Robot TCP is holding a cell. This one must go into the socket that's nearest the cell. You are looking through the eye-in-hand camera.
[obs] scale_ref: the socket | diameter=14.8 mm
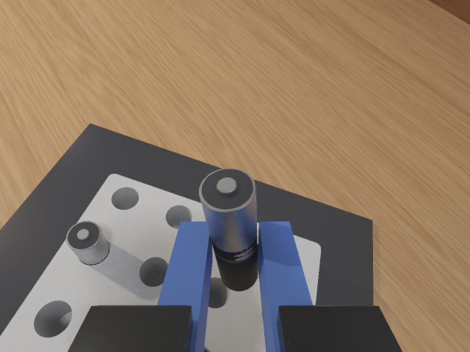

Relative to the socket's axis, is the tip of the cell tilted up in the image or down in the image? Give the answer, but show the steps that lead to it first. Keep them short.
Tip at (239, 272)
50 mm back along its center line: (227, 187)
If it were straight, that would be at (281, 215)
The difference has a component of 27.2 px up in the image
At about 3.65 px/mm, that's 27.2 / 3.65 = 7.5 mm
Its top leans asin(7.5 / 50) = 9° that way, so its tip points down in the image
Answer: Down
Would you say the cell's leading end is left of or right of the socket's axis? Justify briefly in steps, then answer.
Tip at (239, 272), socket at (215, 292)
Gap along the axis ≈ 43.4 mm
Pushed straight in, it lands at (222, 296)
Its miss has a component of 7.0 px right
Scale that way ≈ 1.98 px/mm
Offset = 7.0 / 1.98 = 3.5 mm
Answer: Right
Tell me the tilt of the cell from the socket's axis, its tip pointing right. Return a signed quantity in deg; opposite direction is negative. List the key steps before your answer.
Tip at (239, 272)
50 mm back along its center line: (227, 187)
If it were straight, that would be at (281, 215)
The difference has a component of 51.0 px left
At about 4.05 px/mm, that's 51.0 / 4.05 = 12.6 mm
Its top leans asin(12.6 / 50) = 15° that way, so its tip points right
Answer: +15
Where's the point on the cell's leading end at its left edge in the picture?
(220, 273)
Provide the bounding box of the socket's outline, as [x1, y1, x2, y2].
[200, 277, 229, 308]
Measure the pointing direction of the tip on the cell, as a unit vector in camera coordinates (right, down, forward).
[0.07, 0.67, 0.74]
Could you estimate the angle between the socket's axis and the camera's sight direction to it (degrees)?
13
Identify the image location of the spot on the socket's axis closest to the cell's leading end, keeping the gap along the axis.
(230, 268)
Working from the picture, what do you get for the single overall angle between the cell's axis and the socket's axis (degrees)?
17
